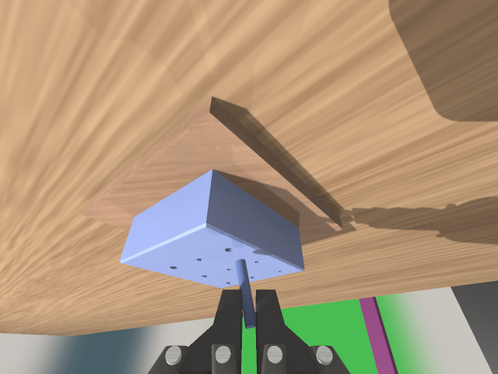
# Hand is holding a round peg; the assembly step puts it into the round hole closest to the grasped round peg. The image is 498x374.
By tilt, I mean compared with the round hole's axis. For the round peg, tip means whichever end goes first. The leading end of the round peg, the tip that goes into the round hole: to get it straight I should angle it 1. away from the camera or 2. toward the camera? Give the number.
2

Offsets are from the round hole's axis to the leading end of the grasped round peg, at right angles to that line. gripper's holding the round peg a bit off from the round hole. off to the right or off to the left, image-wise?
to the right

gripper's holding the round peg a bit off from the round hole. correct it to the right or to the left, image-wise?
to the left

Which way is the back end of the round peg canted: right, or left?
It's canted right.

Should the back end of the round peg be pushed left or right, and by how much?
Left, 10°
